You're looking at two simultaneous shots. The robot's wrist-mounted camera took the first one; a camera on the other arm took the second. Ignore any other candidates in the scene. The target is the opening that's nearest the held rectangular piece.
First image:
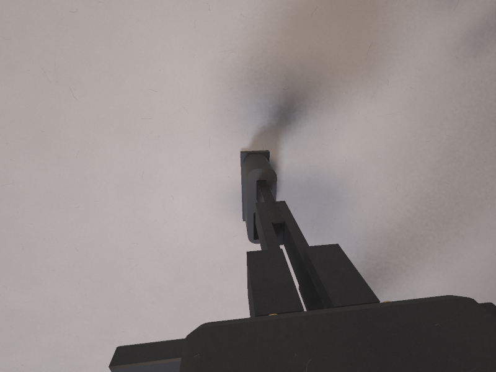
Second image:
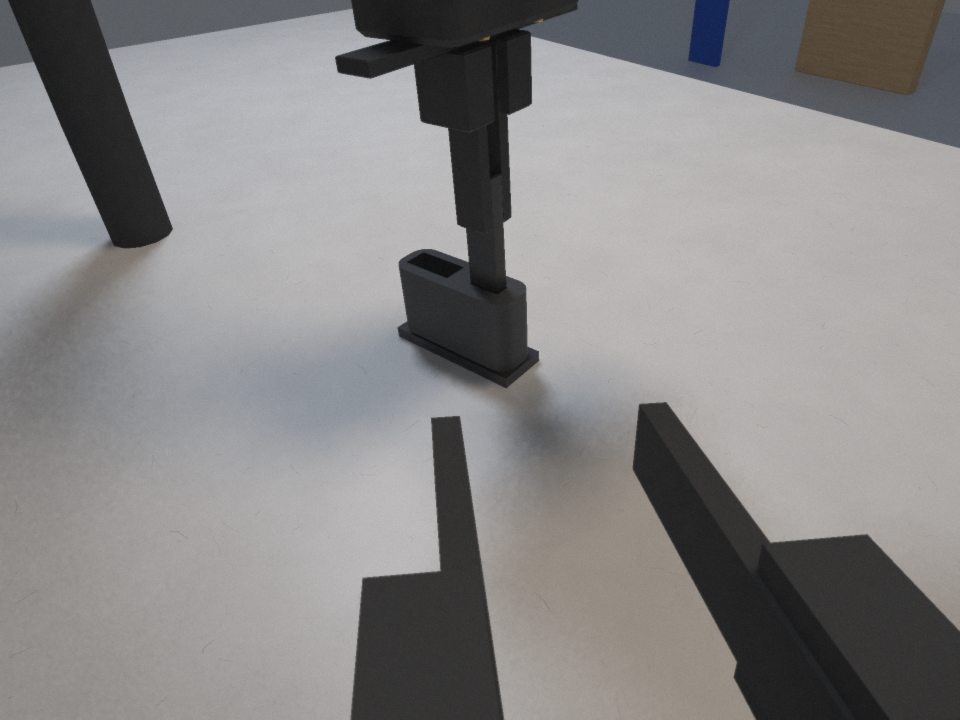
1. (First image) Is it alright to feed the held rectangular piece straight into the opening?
Yes. It's lined up and straight, so guide it straight in.
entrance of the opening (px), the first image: [261, 190]
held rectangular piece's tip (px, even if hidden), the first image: [261, 190]
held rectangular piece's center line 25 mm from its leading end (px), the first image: [266, 204]
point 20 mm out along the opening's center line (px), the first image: [265, 201]
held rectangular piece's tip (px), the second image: [488, 284]
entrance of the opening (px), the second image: [488, 285]
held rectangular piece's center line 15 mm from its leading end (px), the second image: [486, 259]
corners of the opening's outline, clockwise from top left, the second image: [469, 283], [480, 276], [507, 286], [497, 294]
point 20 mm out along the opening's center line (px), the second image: [486, 251]
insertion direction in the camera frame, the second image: [0.06, 0.79, 0.61]
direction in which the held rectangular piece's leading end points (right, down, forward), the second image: [0.07, 0.79, 0.61]
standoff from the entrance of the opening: 0.2 mm
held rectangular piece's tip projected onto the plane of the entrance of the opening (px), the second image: [488, 285]
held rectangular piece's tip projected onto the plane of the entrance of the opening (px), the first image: [261, 190]

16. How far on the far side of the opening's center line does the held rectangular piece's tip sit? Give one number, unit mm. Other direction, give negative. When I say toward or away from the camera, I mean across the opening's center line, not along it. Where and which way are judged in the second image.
0.0
